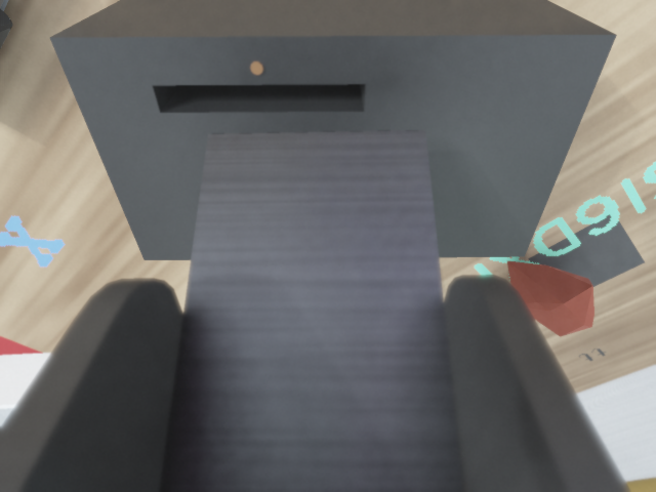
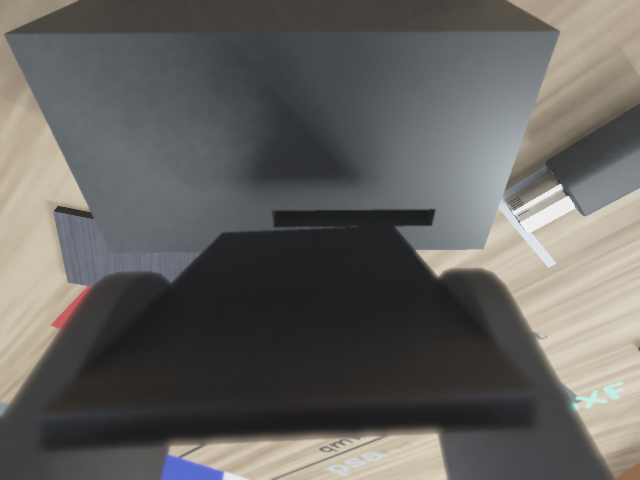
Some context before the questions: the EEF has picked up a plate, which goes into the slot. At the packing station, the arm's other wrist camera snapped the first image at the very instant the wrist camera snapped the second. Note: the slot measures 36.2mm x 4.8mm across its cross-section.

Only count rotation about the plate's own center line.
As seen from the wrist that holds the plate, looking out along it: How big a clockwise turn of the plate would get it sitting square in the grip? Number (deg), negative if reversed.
2

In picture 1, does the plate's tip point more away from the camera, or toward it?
away

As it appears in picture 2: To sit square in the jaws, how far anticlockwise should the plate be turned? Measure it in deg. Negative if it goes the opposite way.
-2

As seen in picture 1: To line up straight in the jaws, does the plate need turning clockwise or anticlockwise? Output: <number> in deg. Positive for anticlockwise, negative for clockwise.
-2
